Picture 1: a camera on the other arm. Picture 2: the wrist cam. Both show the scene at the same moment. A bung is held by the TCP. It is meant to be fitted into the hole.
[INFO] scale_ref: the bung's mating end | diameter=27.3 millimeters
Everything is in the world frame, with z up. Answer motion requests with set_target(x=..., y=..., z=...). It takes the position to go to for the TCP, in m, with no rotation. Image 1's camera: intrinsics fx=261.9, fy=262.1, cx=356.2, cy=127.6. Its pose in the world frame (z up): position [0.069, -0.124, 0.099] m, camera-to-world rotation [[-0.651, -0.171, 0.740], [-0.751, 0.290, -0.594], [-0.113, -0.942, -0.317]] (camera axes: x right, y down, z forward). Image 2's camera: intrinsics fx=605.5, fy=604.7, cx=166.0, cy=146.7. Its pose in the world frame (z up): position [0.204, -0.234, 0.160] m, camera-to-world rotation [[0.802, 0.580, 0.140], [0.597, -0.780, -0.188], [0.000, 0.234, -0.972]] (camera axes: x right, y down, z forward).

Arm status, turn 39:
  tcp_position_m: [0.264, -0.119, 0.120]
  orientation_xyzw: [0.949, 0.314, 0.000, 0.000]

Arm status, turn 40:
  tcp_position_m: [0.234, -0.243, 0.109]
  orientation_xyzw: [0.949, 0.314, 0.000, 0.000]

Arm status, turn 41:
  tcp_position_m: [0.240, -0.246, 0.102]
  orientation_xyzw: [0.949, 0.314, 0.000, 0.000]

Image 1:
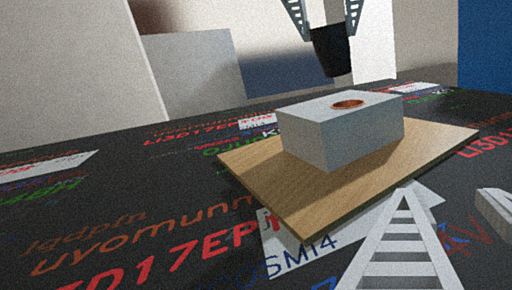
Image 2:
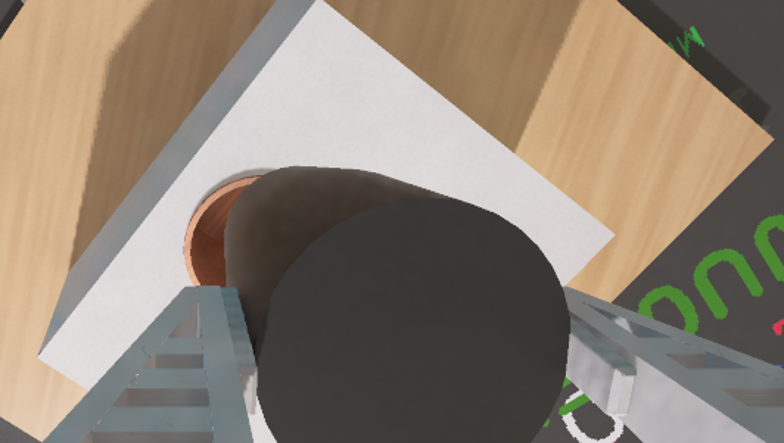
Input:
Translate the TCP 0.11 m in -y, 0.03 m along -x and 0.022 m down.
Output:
set_target(x=0.210, y=-0.356, z=0.080)

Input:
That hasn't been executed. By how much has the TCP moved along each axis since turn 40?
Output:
[0.006, -0.003, -0.007]

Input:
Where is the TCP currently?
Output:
[0.240, -0.246, 0.102]
